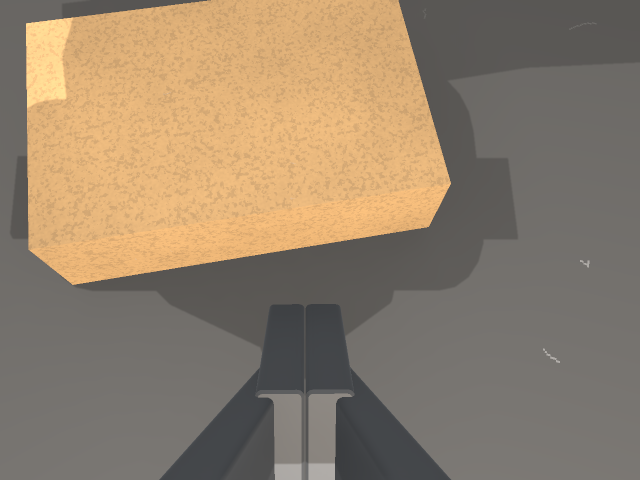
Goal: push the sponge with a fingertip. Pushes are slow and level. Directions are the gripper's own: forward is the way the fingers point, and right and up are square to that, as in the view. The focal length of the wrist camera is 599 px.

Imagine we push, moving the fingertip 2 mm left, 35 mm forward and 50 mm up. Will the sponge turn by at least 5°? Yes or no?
Yes

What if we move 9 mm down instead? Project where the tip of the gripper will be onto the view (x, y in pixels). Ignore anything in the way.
(304, 384)

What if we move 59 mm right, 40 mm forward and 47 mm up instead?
(511, 137)
